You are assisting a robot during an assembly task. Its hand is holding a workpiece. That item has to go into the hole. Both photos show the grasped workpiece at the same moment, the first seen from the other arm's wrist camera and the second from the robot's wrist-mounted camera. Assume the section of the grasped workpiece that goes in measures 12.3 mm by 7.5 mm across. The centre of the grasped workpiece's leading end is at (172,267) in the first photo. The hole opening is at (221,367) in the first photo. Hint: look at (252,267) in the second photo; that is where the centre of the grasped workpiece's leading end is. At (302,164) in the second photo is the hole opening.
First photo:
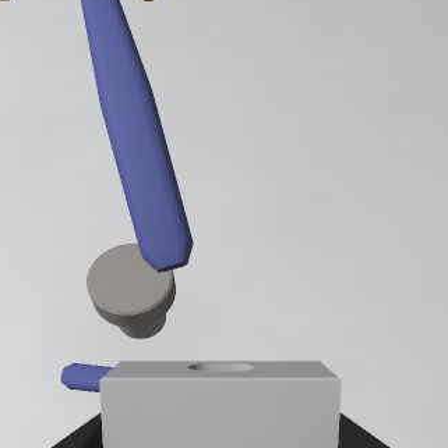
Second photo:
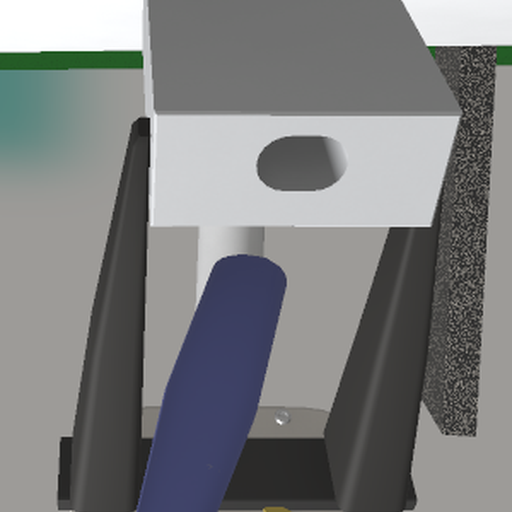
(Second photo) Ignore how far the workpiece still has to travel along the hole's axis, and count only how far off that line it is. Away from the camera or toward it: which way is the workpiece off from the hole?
away
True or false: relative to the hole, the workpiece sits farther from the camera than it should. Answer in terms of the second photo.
True
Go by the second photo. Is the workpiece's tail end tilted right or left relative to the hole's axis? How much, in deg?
Left, 11°
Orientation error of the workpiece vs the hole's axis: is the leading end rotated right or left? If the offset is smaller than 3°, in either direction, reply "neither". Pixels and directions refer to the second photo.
Right
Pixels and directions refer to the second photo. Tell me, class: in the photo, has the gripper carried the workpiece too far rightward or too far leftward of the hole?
It has carried it too far leftward.
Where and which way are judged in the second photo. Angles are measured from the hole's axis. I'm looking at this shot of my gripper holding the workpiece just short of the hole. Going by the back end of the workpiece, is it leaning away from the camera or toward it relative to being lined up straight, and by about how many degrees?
Toward the camera, 15°
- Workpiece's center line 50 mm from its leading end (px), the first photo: (113,50)
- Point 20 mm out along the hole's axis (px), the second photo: (320,230)
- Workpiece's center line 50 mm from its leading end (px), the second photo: (193,454)
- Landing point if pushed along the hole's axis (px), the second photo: (238,185)
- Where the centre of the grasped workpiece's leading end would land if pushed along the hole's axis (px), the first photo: (174,370)
